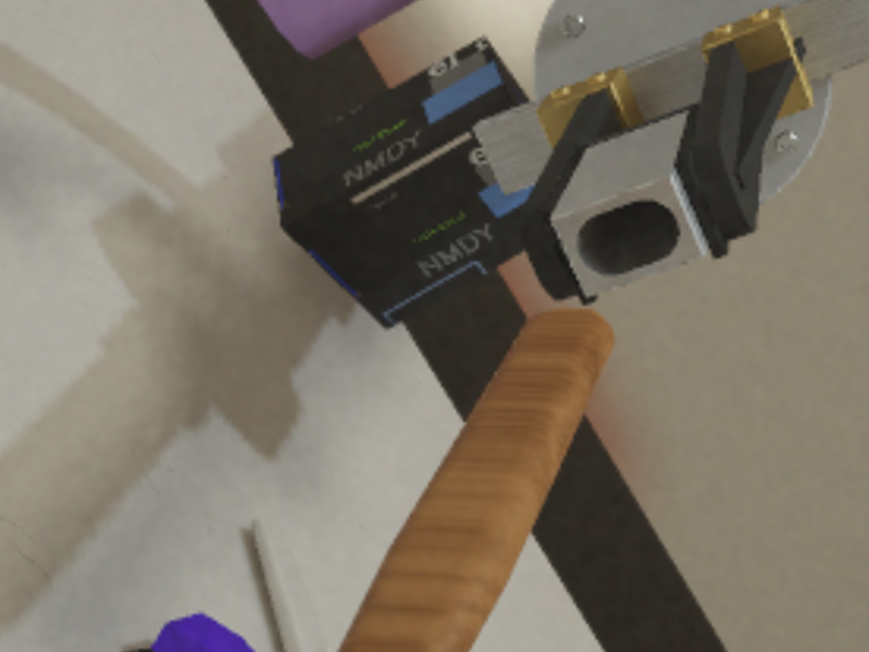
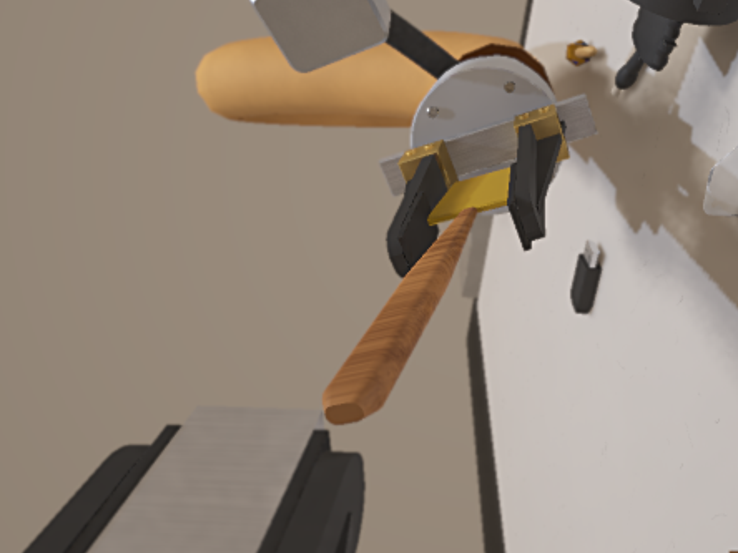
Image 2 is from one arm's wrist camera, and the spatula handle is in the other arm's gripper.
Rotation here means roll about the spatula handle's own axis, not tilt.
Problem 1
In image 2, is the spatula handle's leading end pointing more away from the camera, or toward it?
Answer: toward
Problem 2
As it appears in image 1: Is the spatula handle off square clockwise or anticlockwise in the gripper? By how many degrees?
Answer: 0 degrees
